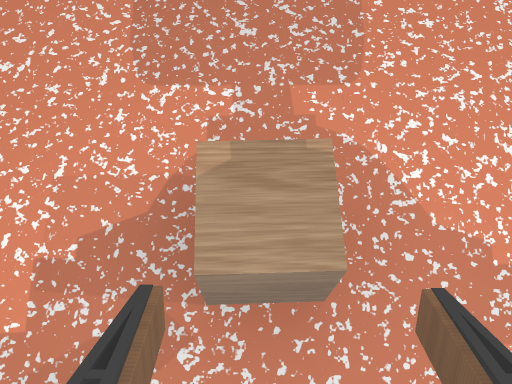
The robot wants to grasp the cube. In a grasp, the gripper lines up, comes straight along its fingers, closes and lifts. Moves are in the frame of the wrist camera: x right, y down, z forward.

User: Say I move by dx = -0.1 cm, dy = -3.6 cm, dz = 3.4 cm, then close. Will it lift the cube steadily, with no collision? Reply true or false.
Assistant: true

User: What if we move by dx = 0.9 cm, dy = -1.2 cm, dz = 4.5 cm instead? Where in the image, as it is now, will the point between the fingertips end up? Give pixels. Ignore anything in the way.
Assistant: [307, 236]

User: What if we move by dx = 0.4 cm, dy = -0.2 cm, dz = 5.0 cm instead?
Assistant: [291, 267]
